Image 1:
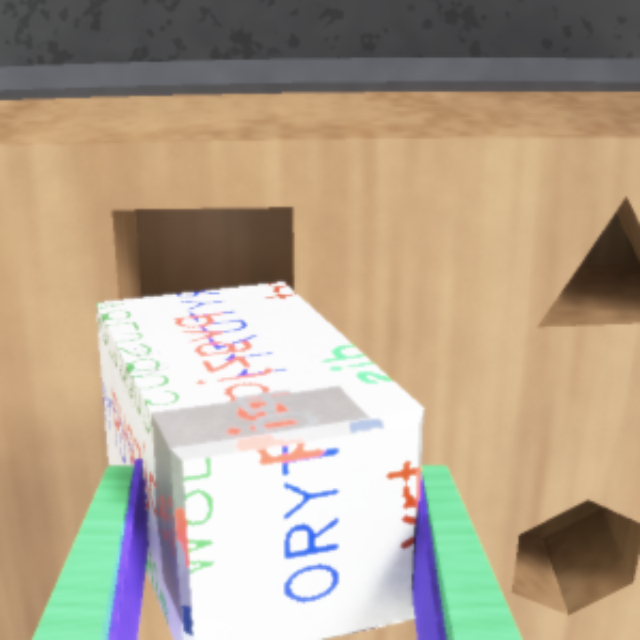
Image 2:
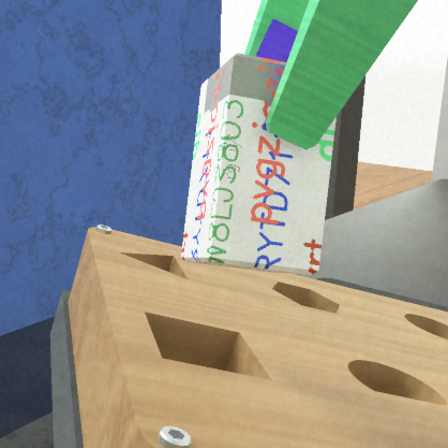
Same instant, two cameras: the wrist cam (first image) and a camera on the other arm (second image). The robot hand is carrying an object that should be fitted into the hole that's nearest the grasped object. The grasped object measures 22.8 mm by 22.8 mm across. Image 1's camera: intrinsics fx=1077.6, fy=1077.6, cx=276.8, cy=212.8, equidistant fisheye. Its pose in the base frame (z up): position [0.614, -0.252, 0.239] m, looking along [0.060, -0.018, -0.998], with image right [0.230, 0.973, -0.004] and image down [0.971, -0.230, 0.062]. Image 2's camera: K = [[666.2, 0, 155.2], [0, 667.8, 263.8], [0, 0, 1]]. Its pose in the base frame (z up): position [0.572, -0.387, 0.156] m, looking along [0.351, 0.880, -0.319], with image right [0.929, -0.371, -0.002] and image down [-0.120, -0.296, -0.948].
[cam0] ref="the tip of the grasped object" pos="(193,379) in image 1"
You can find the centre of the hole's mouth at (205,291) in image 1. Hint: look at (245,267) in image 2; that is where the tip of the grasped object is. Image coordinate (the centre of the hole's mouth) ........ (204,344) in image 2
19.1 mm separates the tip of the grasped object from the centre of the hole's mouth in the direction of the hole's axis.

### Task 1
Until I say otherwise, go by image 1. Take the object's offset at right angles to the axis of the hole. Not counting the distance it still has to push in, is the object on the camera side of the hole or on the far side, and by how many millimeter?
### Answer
On the far side, 3.1 mm.
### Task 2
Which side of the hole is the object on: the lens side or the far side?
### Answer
the far side
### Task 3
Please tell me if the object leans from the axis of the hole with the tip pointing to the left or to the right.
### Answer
Left
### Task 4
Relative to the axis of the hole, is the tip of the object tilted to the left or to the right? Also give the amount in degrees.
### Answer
16.6° left
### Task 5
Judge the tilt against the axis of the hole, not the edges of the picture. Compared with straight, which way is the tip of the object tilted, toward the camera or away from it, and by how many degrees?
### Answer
Away from the camera, 9.4°
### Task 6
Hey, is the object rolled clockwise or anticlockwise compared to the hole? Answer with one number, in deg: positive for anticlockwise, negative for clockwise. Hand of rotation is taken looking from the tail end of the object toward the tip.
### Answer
-0.9
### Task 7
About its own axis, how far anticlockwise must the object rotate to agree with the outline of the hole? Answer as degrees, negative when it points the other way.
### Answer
+0.9
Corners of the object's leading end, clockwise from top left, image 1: (103,307), (274,288), (277,443), (115,467)
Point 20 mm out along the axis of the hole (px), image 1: (196,360)
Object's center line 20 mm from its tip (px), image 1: (239,448)
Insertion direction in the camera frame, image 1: [0.00, -0.35, 0.94]
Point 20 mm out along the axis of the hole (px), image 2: (232,260)
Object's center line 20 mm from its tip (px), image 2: (256,174)
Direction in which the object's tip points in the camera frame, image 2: [-0.12, 0.99, -0.02]
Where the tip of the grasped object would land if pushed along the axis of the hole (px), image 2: (217,347)
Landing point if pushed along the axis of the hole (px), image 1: (203,311)
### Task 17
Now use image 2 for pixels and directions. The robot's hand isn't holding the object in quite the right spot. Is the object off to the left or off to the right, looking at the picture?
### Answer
It's off to the right.
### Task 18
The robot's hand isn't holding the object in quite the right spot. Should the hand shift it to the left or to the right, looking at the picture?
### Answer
It should shift it to the left.
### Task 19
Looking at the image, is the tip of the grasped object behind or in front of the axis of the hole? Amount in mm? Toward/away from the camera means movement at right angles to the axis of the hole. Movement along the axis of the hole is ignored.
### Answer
0.7 mm behind
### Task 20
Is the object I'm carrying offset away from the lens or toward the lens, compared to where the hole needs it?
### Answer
It's offset away from the lens.
